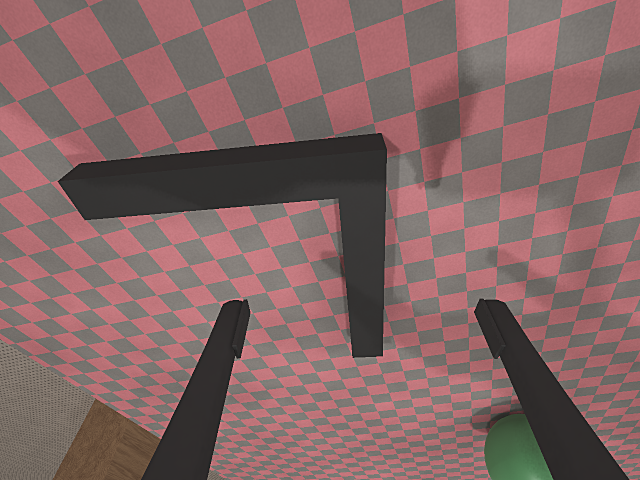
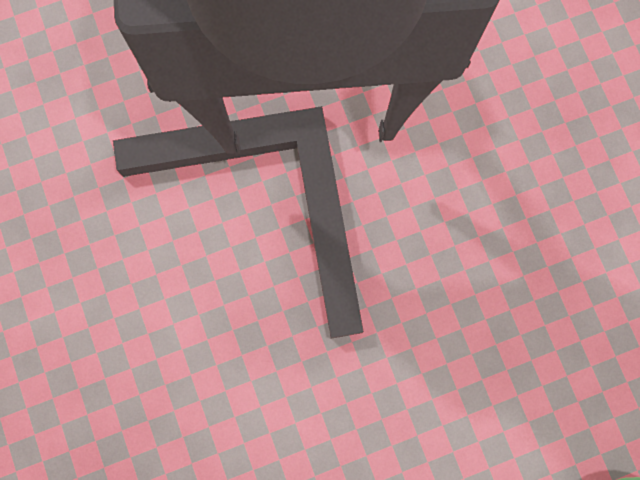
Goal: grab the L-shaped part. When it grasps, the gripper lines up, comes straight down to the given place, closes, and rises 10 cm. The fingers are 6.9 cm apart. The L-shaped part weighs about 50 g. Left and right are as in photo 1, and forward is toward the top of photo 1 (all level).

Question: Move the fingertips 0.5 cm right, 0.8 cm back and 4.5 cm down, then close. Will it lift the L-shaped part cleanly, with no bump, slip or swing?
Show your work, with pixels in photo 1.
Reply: Open fingertips: [281, 234] and [444, 233]
Their height above the table: 0.8 cm
Way in: clear.
The fingers overlap it by 0.6 cm from their tips.
Width at the pads: 1.7 cm
Once gripped, the pads press on it about 5° from head-on.
Weight: about 50 g
Center of mass: [302, 235], 2.6 cm horizontally from the middle of where it's gripped
The pads can hold that.
Answer: Yes

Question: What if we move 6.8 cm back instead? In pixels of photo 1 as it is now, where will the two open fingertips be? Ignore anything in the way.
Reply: [270, 404] and [428, 405]

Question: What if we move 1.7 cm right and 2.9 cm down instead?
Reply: [309, 245] and [496, 244]

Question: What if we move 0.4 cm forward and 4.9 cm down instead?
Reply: [269, 206] and [437, 204]

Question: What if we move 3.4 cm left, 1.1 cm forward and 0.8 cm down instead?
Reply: [138, 259] and [365, 257]

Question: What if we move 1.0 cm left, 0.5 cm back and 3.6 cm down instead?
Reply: [242, 241] and [415, 239]

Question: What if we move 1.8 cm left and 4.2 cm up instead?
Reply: [129, 465] and [462, 468]

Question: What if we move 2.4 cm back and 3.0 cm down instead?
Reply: [269, 285] and [433, 284]

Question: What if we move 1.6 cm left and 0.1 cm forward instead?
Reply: [196, 303] and [424, 302]
